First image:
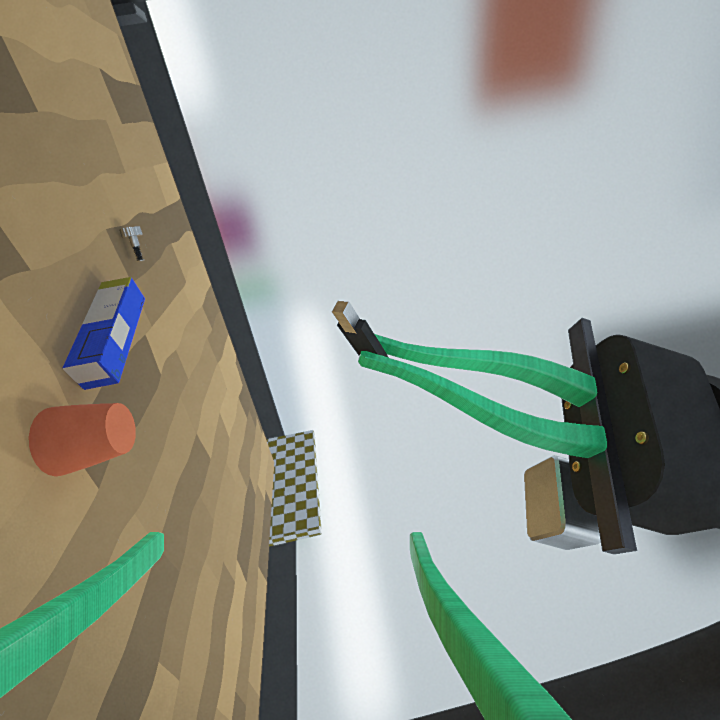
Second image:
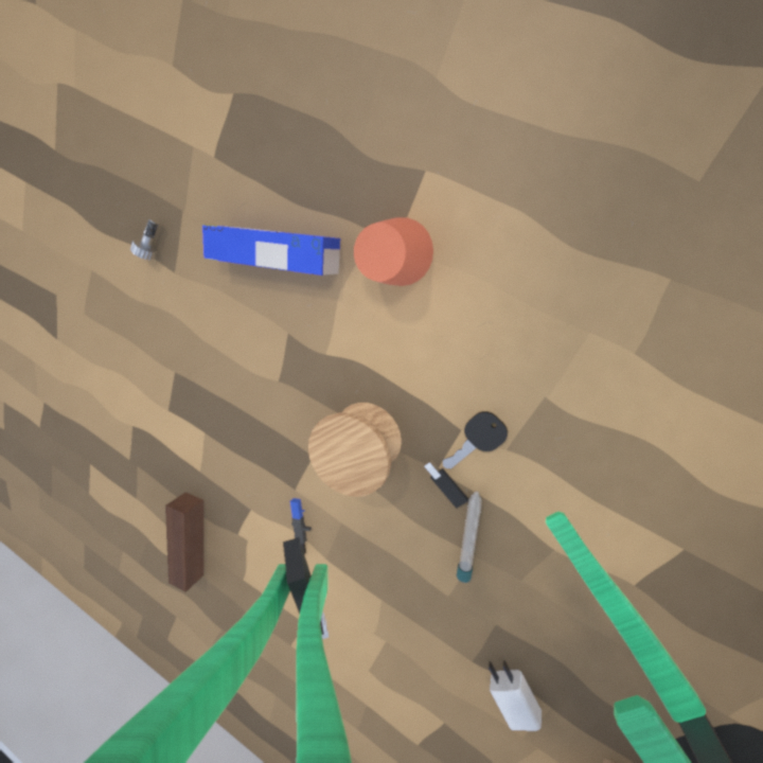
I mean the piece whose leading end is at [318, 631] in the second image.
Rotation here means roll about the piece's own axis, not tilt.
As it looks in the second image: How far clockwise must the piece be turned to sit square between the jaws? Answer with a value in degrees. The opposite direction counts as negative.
16
